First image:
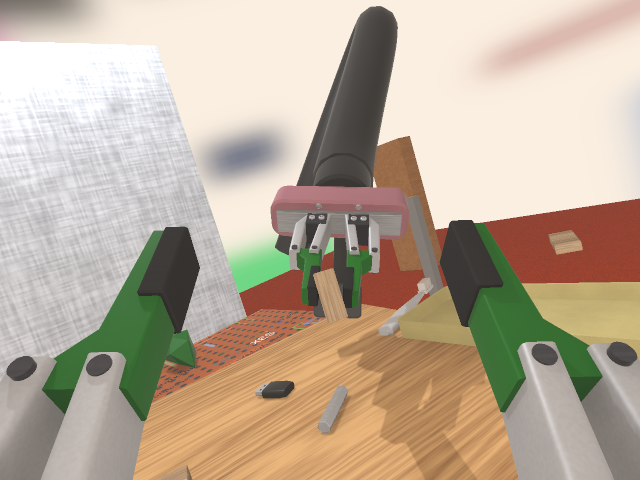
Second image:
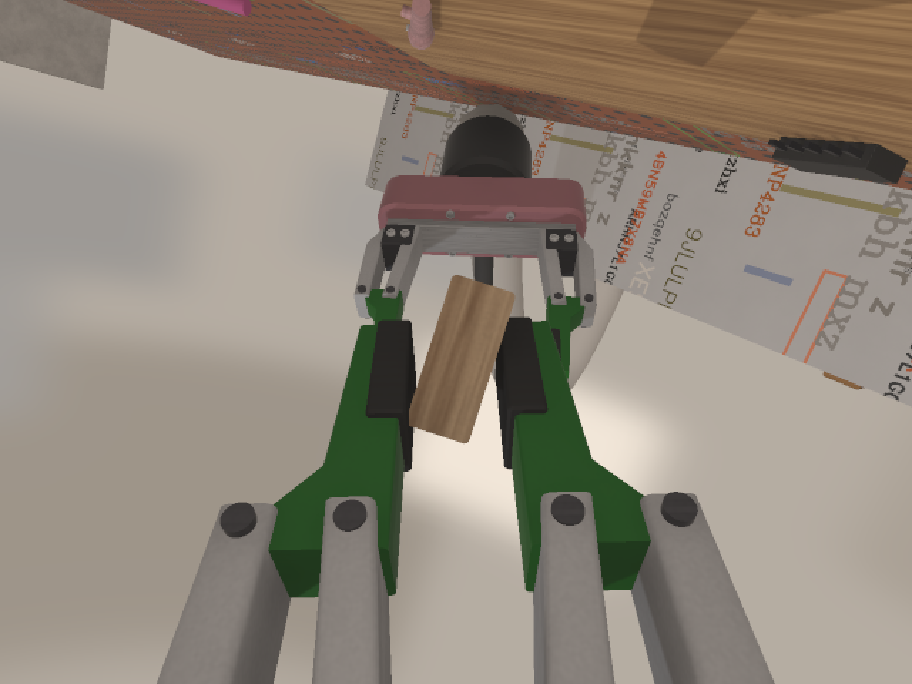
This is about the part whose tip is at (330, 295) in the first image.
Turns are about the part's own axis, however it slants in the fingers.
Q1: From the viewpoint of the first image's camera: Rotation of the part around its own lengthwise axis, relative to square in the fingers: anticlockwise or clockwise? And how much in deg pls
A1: Anticlockwise, 19°
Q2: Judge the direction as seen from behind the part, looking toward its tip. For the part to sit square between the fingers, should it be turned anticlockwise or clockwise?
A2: Anticlockwise
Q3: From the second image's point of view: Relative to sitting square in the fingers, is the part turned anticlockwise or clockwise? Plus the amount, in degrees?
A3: Clockwise, 19°
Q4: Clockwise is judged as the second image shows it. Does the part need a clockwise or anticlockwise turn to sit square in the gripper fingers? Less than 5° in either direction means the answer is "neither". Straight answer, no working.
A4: Anticlockwise
